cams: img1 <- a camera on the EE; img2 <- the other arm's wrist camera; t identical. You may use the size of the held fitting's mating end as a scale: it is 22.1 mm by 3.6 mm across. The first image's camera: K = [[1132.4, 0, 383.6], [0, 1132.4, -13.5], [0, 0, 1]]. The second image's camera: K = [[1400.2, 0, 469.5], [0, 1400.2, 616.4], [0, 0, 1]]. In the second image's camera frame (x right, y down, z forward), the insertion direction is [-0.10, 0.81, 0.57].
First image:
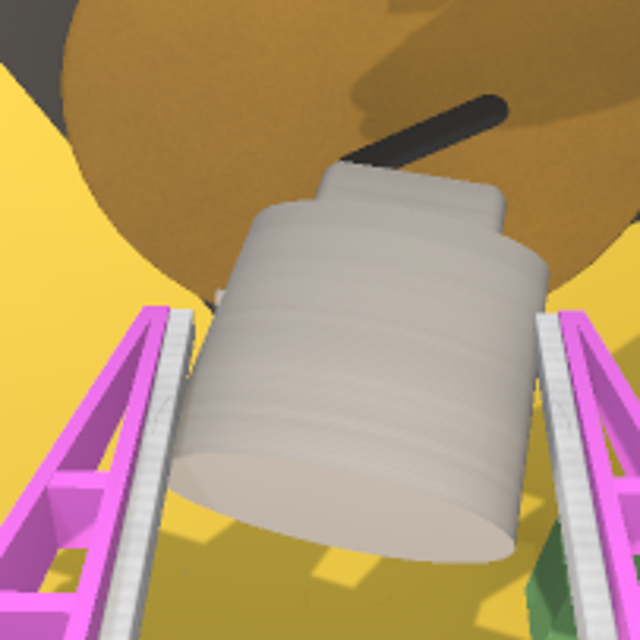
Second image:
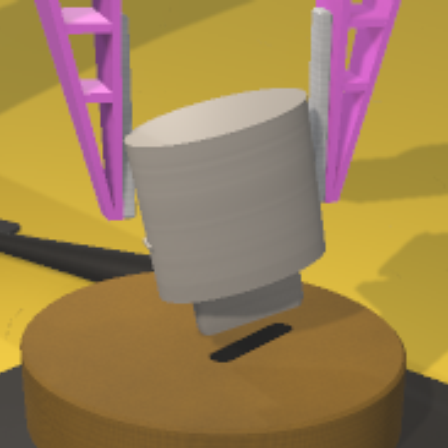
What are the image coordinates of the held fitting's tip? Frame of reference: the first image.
(415, 183)

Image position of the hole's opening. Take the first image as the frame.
(420, 140)

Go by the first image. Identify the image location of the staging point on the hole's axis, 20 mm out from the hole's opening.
(426, 253)

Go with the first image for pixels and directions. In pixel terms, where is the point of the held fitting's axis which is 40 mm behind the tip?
(331, 494)

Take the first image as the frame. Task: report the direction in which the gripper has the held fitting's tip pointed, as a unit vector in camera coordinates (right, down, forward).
[0.21, -0.57, 0.79]

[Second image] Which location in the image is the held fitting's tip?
(251, 316)

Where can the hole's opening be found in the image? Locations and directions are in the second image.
(251, 342)

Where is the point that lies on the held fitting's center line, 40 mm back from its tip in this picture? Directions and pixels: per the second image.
(218, 123)

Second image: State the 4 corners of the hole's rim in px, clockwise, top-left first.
(204, 356), (277, 321), (297, 328), (224, 364)

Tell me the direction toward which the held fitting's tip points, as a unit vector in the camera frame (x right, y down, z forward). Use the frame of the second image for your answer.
[0.03, 0.68, 0.73]

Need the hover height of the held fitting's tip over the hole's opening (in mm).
6.3 mm

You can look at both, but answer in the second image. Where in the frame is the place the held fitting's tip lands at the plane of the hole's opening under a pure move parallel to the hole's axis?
(251, 345)

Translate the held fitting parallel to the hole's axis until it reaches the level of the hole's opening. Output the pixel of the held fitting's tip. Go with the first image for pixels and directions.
(414, 151)

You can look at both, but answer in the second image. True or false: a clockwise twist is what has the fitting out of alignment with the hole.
True

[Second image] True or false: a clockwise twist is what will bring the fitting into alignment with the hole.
False

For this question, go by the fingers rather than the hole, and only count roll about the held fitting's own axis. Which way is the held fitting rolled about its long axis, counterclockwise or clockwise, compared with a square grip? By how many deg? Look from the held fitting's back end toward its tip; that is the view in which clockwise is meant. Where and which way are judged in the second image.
counterclockwise, 1°

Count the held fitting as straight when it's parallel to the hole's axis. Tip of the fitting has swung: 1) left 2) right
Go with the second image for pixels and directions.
2

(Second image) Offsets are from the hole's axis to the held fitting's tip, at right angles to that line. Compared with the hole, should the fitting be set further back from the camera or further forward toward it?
Further back

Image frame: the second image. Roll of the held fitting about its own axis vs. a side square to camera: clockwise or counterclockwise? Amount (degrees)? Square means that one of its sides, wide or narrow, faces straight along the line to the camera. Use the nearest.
counterclockwise, 17°

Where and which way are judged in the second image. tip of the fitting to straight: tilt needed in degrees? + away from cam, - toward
-11°

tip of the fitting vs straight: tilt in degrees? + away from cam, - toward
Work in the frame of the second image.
+11°

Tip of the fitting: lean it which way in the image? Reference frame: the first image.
Left
